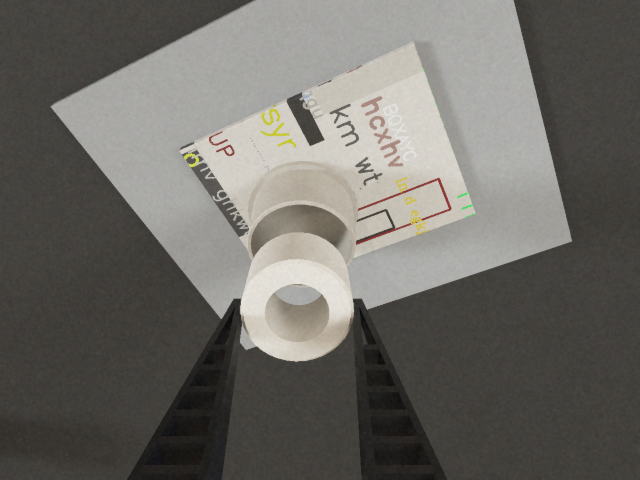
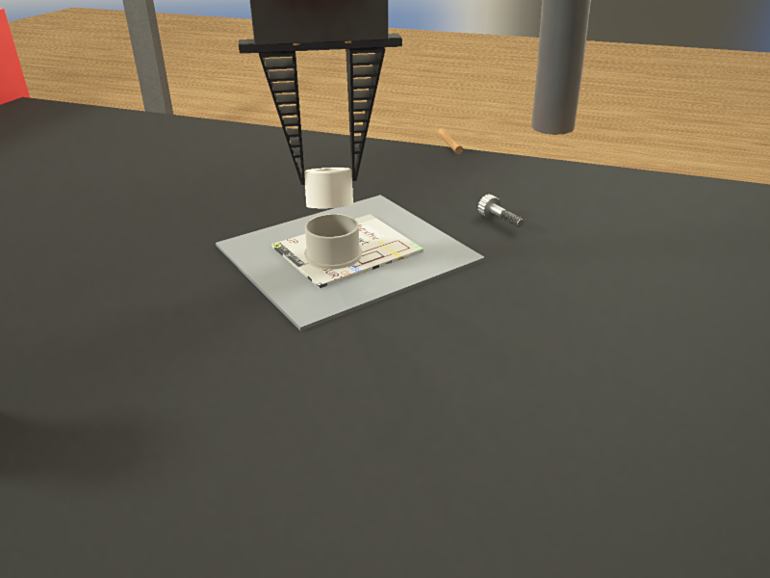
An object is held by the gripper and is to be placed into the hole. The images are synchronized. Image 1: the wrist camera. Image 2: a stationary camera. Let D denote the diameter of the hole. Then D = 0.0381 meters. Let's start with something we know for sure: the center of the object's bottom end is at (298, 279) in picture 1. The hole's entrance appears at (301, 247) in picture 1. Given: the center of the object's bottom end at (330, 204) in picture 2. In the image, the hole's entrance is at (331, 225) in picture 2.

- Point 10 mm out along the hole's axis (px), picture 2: (331, 213)
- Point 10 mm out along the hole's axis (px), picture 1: (300, 263)
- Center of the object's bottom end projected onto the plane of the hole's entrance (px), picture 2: (331, 225)
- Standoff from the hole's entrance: 0.017 m
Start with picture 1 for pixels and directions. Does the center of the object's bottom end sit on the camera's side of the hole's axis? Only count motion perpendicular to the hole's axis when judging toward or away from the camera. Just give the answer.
No
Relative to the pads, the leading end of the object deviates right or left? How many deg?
Left, 1 deg
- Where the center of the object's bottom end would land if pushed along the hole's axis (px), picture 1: (300, 249)
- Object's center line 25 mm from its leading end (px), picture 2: (328, 171)
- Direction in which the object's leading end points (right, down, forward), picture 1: [-0.02, -0.33, 0.94]
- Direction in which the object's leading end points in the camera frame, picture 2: [0.04, 0.97, 0.25]
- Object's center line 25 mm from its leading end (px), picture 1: (297, 312)
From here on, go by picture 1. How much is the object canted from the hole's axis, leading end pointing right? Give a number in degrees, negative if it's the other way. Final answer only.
0
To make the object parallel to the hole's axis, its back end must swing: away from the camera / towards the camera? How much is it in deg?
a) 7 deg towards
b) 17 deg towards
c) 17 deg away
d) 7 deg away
c
